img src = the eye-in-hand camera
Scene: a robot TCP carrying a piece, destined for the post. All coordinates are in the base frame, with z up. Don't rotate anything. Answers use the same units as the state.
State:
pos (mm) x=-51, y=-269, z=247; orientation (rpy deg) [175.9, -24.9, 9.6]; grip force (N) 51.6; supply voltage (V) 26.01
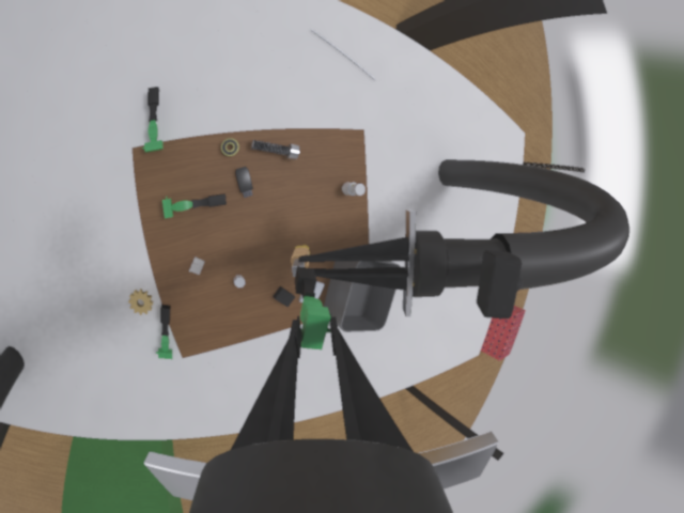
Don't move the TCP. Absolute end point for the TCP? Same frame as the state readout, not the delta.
x=-51, y=-269, z=247
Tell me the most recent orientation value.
[175.9, -24.9, 9.6]
